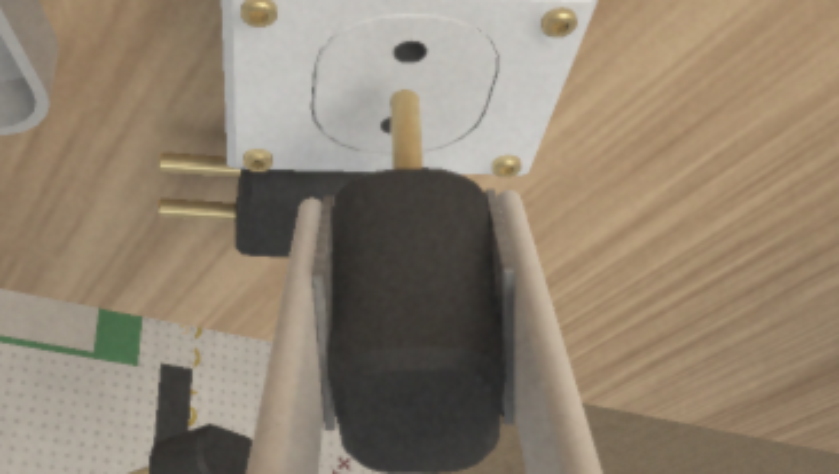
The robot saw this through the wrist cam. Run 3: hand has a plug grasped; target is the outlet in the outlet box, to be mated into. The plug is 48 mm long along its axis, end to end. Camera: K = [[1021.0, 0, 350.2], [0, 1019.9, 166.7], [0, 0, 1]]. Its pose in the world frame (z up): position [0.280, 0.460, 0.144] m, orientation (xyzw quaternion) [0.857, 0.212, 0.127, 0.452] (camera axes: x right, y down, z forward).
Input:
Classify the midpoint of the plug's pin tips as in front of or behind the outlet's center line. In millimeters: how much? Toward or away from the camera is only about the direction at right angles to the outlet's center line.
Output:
0 mm
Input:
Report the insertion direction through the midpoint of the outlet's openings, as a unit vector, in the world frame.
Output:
[0.00, 0.00, -1.00]
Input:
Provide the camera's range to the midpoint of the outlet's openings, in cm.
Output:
16.5 cm
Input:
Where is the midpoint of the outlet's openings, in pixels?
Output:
[402, 90]
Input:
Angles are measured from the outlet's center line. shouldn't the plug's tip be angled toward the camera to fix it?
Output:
yes
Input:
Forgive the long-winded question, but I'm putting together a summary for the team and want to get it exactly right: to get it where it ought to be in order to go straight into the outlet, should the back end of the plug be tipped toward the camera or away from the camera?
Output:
Away
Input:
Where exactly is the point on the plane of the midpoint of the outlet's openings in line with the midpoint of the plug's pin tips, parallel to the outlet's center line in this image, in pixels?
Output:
[403, 91]
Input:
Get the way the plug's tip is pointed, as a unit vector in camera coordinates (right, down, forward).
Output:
[0.00, -0.78, 0.62]
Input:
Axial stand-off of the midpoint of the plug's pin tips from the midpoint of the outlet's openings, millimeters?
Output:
9 mm
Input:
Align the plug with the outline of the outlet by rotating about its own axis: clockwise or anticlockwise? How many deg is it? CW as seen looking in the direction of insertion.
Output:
8.5 degrees clockwise
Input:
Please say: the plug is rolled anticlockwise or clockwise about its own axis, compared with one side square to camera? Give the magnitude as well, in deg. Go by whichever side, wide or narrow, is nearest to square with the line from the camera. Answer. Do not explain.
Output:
0.0 degrees
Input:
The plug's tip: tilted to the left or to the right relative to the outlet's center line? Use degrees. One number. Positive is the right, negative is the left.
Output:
1.1
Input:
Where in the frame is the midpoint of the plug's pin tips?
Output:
[406, 138]
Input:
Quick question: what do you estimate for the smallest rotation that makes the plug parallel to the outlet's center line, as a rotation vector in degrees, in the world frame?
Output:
[3, 3, 0]
